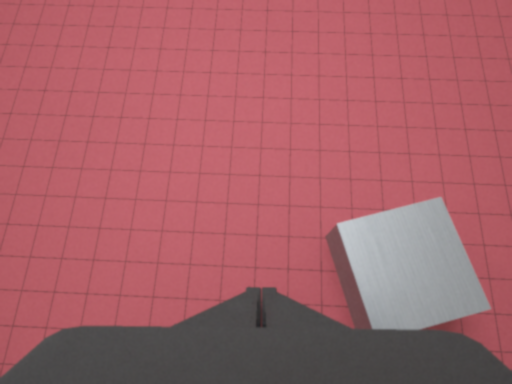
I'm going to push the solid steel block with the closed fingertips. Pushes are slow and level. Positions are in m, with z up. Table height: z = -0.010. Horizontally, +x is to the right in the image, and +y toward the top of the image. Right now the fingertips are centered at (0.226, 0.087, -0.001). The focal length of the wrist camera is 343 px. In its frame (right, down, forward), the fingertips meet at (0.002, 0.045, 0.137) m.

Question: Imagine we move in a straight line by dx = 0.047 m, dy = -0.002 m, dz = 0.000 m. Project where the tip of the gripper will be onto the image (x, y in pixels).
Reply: (380, 310)

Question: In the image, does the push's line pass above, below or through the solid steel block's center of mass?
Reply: Below it

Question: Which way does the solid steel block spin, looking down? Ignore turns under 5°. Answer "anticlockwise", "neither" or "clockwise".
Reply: anticlockwise
